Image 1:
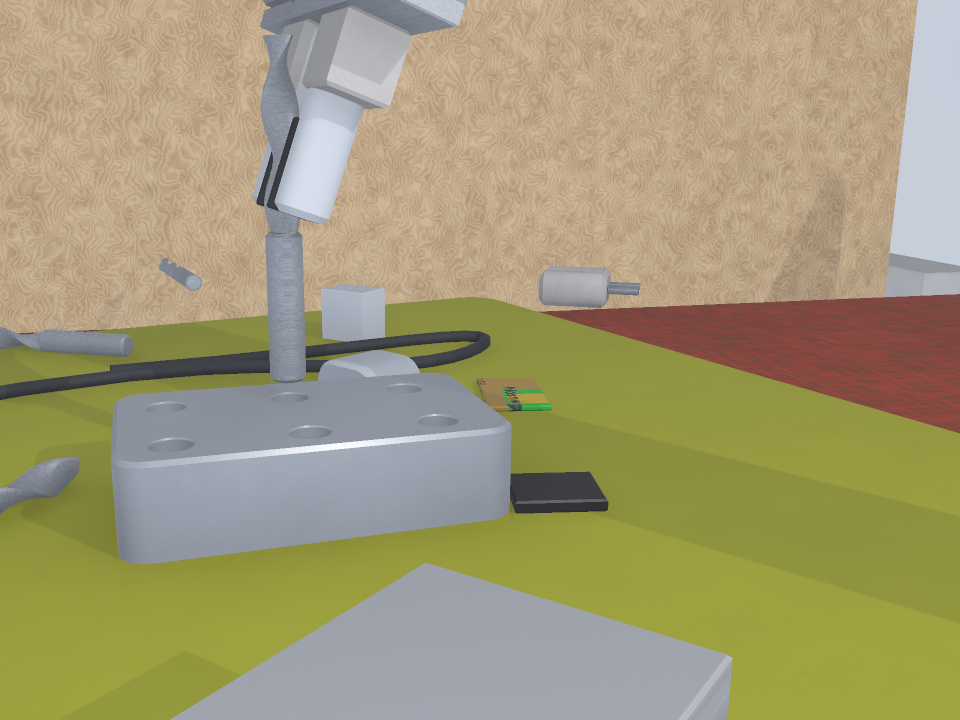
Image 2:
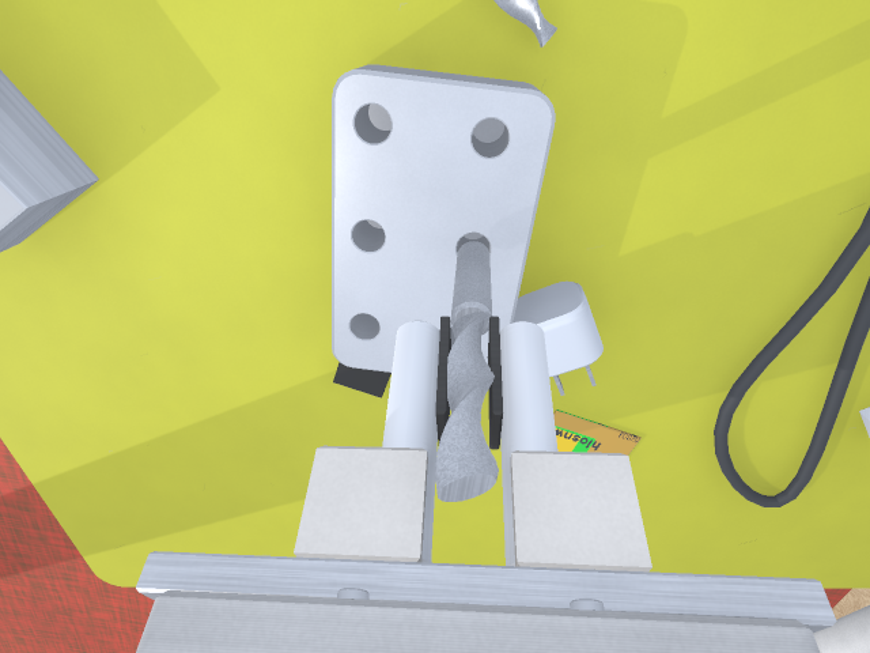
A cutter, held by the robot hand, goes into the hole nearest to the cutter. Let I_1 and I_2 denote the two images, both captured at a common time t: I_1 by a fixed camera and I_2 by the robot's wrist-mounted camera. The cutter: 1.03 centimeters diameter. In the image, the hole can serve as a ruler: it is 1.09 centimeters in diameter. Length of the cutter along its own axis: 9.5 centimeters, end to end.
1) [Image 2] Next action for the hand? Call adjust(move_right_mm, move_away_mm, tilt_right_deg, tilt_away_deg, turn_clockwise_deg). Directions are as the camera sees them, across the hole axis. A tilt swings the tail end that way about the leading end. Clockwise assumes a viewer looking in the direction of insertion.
adjust(0.0, 0.2, 1, 0, 0)
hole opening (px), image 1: (289, 397)
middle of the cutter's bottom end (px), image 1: (288, 379)
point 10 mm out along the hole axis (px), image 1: (288, 364)
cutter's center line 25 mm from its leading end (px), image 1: (285, 294)
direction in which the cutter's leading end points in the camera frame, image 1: [-0.02, 0.97, 0.25]
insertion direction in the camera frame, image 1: [-0.01, 0.97, 0.24]
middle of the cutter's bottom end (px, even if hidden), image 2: (473, 255)
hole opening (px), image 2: (473, 249)
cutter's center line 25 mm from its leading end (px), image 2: (472, 289)
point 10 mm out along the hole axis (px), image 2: (473, 261)
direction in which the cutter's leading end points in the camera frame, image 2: [0.08, -0.50, 0.86]
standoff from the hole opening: 5 mm
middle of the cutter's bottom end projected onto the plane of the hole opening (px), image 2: (473, 248)
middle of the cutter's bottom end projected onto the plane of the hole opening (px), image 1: (289, 397)
